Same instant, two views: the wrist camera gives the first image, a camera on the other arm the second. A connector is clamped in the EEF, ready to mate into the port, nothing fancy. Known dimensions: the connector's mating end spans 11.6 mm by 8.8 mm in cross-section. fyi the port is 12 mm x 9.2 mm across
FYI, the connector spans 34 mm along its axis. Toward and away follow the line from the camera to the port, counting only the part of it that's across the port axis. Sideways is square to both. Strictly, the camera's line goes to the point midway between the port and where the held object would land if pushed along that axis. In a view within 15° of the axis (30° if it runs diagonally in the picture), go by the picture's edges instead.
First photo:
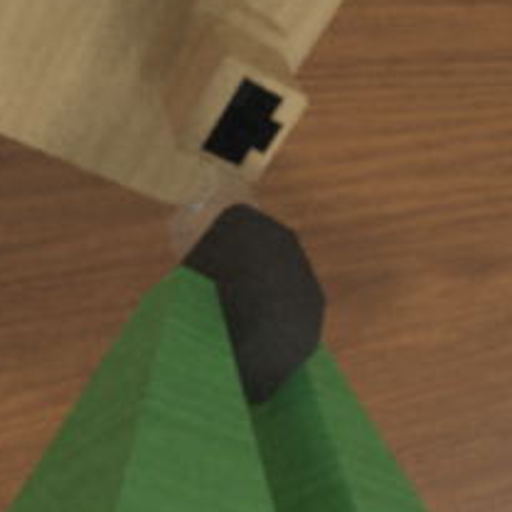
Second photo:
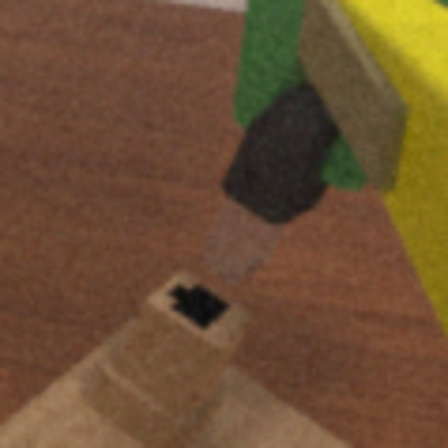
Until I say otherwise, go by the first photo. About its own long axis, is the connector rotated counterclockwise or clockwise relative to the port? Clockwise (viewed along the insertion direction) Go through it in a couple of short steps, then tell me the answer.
Across its tip, its midline runs from (184, 232) to (231, 172)
Matched to the port, that would run from (187, 234) to (228, 171)
So it's rolled about 6° clockwise
Answer: clockwise
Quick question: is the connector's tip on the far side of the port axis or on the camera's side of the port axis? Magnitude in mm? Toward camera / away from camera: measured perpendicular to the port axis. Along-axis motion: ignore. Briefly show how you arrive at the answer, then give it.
The first photo: tip at (207, 203), port at (241, 123)
The second photo: tip at (234, 265), port at (200, 306)
Let g be the gap along the axis, d the offset away from the first photo's camera, and s the offset to the right in the first photo
s ≈ -8.8 mm
In the first photo it looks 7.8 mm out along the axis: 0.5 g + 0.86 d + 0.06 s = 7.8
In the second photo it looks 9.0 mm out along the axis: 0.86 g + 0.39 d - 0.33 s = 9.0
Solving: g = 3.7 mm, d = 7.6 mm
Answer: far side, 7.6 mm
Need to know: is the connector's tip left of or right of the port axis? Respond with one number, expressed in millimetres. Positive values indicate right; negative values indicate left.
-8.8
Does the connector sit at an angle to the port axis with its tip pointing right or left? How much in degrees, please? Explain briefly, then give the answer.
Tip at (207, 203)
30 mm back along its center line: (254, 338)
If it were straight, that would be at (254, 338)
The difference has a component of 0.0 px right
At about 8.3 px/mm, that's 0.0 / 8.3 = 0.0 mm
Its rear end leans asin(0.0 / 30) = 0° that way
Answer: 0°
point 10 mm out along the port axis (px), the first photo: (258, 159)
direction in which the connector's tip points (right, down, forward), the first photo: [-0.22, -0.69, 0.69]
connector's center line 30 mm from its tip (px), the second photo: (305, 124)
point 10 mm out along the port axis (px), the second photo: (223, 260)
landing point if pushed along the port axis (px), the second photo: (225, 282)
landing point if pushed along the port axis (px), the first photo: (202, 189)
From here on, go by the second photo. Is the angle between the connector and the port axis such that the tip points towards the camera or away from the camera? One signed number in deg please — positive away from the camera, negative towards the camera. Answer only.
0
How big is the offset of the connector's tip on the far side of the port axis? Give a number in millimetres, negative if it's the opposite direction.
11.4
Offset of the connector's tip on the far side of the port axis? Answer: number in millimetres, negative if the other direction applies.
11.4
